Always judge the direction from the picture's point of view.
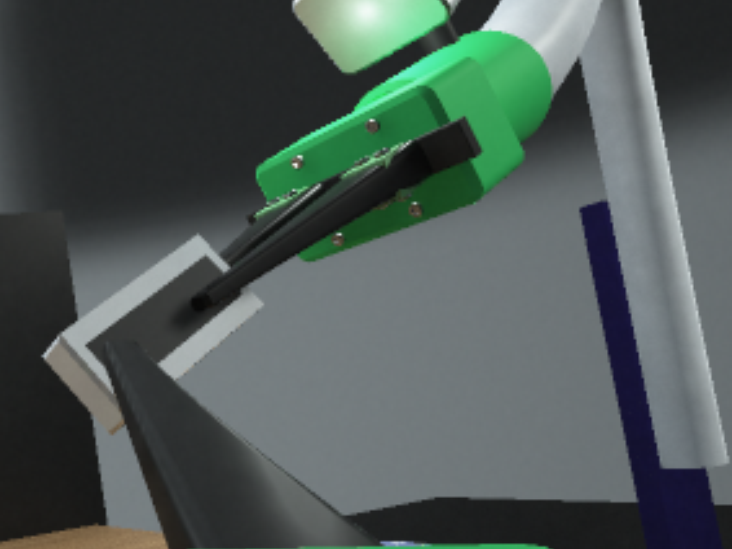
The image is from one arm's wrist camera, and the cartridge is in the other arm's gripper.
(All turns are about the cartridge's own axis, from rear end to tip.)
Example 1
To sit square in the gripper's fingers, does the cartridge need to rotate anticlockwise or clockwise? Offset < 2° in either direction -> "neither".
Clockwise
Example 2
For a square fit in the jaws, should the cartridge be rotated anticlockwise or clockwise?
Clockwise
